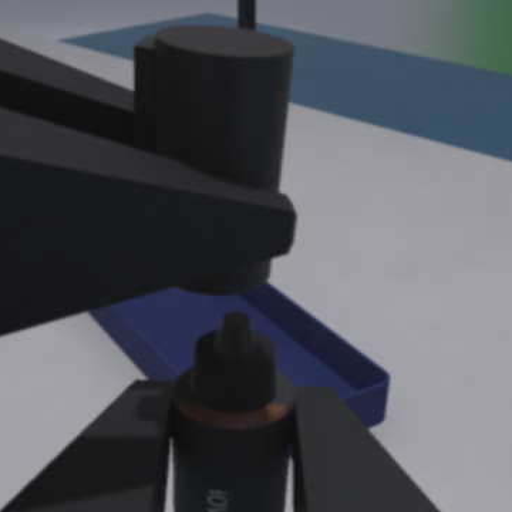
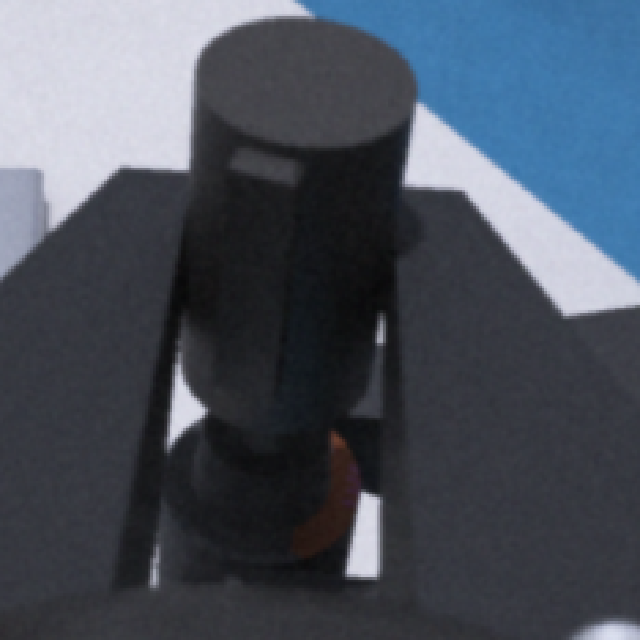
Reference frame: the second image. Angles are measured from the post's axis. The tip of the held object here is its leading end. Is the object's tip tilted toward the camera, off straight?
Yes.

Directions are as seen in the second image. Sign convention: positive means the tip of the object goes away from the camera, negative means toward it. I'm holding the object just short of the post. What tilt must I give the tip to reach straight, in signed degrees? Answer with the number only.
2

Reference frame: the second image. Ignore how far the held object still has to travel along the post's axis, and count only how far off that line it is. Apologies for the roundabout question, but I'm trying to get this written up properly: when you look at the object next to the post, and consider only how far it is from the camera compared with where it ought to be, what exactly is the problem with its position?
It's too close to the camera
